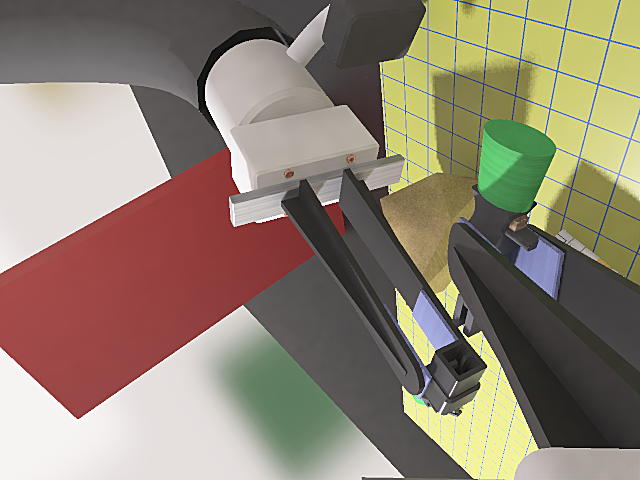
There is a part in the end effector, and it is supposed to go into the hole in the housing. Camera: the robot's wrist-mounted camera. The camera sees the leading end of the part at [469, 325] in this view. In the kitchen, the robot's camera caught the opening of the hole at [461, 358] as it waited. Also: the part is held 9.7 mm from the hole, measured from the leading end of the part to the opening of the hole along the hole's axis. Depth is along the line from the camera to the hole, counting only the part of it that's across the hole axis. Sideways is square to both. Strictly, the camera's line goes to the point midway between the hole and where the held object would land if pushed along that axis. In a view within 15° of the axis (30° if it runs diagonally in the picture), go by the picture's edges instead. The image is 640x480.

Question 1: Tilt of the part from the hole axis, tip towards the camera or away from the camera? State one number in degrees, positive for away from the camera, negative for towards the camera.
-3.0
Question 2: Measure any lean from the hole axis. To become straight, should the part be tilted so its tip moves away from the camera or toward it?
It should be tilted so its tip moves away from the camera.
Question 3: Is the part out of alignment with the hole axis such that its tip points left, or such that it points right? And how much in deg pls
Right, 7.0°
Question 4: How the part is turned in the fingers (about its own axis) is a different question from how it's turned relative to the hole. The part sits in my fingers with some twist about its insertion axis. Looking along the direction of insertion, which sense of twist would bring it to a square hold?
Clockwise
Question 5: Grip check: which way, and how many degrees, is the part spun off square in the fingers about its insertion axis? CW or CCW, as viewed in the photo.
CCW 29.8°
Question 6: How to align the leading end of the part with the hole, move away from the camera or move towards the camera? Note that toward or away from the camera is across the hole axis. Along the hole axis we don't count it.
Towards
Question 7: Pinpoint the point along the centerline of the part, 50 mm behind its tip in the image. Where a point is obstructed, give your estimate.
[499, 212]
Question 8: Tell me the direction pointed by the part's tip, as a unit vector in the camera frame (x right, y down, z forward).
[0.02, 0.76, 0.65]
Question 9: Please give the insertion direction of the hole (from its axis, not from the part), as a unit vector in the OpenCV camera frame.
[-0.06, 0.68, 0.73]
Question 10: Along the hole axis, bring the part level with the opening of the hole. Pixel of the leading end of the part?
[462, 340]
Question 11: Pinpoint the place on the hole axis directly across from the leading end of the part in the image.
[468, 344]
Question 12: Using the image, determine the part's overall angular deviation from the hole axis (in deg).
7.6°
